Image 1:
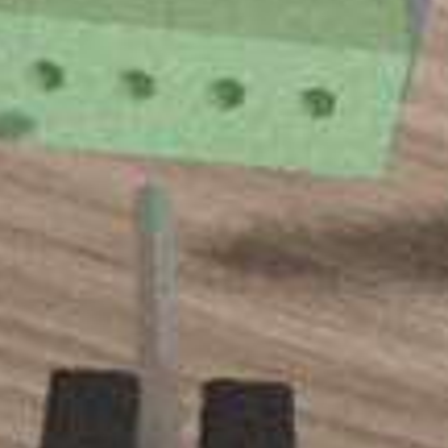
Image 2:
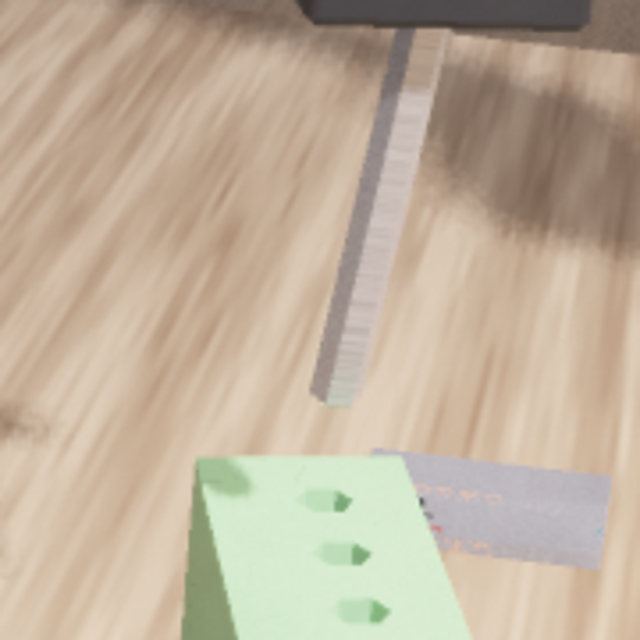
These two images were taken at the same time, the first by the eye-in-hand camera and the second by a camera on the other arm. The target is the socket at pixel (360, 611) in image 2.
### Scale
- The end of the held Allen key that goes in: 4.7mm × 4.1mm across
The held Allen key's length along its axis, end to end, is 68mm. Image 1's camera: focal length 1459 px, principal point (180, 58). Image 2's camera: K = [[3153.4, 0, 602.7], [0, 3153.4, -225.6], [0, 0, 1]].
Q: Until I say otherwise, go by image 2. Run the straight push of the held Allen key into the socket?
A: Not yet. Tilt the held Allen key's back end 8° left and 3° farther from the camera, pivoting on its tip. Roll it 2° clockwise, as seen from its back end. Shift the held Allen key 4 mm right and 7 mm closer to the camera. Then guide it straight in.
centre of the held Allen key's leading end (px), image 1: (151, 195)
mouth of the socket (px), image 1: (225, 94)
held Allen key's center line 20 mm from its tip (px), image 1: (155, 313)
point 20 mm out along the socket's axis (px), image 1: (221, 209)
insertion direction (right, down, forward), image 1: [0.05, -0.61, 0.79]
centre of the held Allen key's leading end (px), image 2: (334, 397)
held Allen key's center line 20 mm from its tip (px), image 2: (384, 188)
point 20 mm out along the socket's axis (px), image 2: (380, 393)
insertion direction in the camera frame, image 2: [-0.10, 0.98, 0.19]
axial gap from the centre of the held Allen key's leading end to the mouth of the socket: 16 mm
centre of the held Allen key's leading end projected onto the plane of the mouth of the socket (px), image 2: (318, 570)
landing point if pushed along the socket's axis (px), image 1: (160, 104)
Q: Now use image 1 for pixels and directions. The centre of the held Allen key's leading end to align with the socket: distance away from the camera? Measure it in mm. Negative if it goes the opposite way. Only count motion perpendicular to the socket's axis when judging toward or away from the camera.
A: -2
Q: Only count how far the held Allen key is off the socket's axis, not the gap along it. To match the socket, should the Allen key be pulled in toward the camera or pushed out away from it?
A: Pulled in
